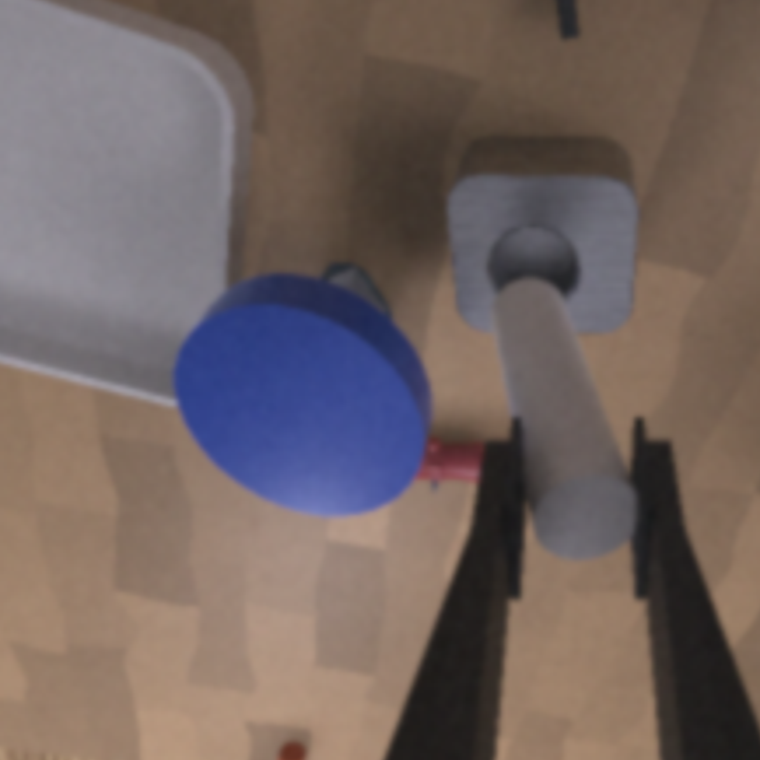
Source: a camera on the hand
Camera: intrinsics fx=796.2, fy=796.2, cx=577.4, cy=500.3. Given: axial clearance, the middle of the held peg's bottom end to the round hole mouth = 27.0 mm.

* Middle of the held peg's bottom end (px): (528,314)
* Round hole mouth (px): (533,270)
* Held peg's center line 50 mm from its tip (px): (567,451)
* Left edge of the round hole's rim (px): (491,265)
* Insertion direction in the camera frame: [0.00, -0.65, 0.76]
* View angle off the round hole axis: 25 deg
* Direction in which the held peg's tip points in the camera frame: [-0.17, -0.61, 0.77]
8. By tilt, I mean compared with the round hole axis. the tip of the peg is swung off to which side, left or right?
left
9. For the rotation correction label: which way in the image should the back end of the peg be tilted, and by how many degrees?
Left, 10°
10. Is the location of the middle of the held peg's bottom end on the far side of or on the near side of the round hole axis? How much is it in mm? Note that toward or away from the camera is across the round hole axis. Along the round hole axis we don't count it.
Near side, 3 mm
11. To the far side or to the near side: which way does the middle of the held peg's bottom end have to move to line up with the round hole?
Far side
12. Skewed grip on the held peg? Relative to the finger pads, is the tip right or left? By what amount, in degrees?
Left, 10 deg
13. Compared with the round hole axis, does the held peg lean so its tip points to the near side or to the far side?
Far side
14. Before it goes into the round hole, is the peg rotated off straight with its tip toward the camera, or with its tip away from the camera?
It's rotated with its tip away from the camera.
